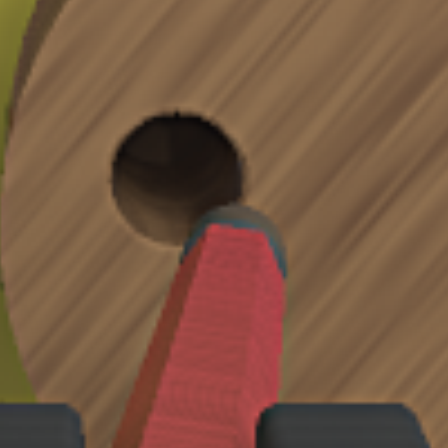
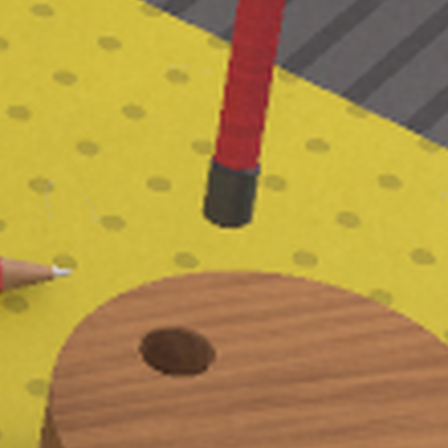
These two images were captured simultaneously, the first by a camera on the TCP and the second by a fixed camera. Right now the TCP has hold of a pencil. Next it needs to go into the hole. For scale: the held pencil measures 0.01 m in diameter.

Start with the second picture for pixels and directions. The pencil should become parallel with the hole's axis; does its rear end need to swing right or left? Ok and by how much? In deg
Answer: 3° right
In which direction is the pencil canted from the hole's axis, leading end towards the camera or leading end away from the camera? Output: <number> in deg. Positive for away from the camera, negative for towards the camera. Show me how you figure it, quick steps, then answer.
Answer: If it were straight, the pencil would be seen about 53° from end-on
It's seen about 62° from end-on
Its rear end leans 62 - 53 = 9° away from the camera, so its leading end points towards the camera
So: -9
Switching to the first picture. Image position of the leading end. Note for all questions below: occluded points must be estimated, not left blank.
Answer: (235, 255)
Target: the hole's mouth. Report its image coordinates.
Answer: (177, 180)
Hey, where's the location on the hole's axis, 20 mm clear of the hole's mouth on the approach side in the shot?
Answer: (186, 227)
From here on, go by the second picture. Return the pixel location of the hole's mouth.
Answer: (176, 350)
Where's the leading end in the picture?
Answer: (226, 218)
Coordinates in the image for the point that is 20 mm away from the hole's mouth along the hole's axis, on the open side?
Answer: (192, 275)
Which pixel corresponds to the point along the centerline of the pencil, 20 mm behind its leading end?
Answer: (241, 128)
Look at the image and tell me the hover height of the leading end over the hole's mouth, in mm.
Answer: 35.6
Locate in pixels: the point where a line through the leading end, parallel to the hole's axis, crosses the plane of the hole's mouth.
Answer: (196, 355)
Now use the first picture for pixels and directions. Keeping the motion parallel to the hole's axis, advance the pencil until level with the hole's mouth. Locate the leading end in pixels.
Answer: (212, 168)
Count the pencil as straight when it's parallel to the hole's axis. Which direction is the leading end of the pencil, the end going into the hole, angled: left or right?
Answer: right
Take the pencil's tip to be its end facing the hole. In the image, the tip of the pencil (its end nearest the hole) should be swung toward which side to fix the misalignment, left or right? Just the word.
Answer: left
